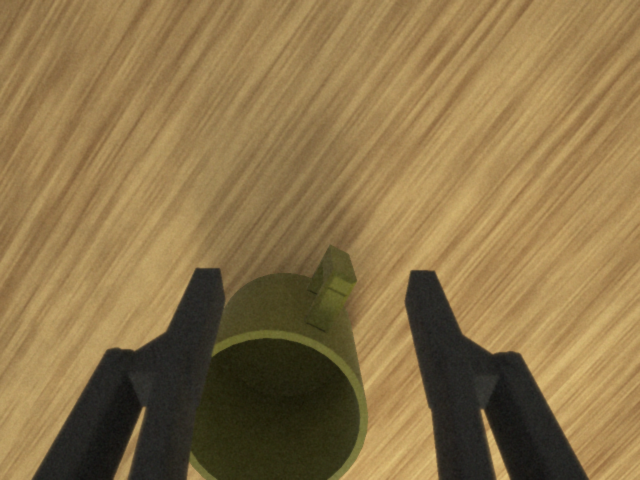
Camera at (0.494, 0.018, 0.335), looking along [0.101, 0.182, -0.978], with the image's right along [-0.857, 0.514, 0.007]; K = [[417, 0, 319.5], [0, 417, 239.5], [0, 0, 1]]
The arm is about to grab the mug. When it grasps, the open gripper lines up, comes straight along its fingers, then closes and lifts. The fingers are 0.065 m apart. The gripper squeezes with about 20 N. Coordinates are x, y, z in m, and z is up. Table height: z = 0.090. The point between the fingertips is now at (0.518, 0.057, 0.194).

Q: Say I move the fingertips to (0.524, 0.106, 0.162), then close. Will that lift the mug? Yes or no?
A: Yes

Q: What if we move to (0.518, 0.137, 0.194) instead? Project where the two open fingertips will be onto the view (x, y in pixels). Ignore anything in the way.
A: (338, 454) and (505, 455)

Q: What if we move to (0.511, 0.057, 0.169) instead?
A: (252, 256) and (410, 258)

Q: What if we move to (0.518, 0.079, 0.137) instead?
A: (273, 285) and (403, 286)

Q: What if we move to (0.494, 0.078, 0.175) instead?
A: (312, 281) and (474, 283)
